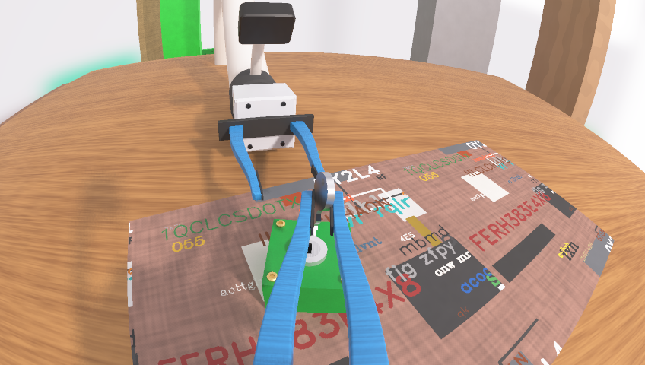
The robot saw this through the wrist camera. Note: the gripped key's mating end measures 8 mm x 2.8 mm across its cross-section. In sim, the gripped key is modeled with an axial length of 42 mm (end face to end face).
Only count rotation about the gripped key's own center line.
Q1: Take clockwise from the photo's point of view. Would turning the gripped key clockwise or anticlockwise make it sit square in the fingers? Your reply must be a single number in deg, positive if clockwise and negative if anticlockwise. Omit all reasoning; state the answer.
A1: 17
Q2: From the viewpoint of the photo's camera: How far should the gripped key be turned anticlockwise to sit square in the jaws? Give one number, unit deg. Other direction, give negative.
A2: -17
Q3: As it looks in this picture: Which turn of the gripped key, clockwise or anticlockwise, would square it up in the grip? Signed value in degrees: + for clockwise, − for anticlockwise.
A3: 17
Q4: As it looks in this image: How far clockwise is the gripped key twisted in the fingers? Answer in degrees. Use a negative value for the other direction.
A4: -17
